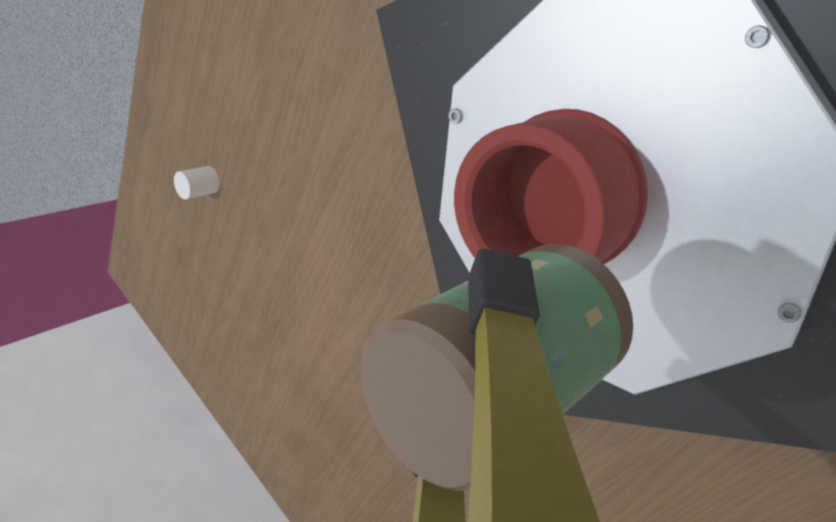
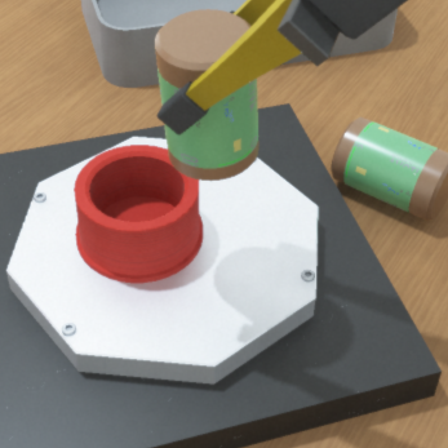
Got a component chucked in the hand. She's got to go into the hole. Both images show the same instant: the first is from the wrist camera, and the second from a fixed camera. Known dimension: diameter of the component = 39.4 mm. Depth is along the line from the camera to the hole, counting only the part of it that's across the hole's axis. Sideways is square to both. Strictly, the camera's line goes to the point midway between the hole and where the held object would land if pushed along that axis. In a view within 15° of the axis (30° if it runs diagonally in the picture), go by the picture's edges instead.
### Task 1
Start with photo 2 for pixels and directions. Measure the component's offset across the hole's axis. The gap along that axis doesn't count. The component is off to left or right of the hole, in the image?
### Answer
Right

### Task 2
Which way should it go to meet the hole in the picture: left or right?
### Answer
Left

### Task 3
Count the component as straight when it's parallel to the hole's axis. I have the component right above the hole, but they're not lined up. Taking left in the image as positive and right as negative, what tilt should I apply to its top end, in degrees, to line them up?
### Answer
-4°

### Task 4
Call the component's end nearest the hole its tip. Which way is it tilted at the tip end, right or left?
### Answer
right

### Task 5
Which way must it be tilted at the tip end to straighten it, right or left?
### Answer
left

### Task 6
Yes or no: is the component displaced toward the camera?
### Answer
Yes
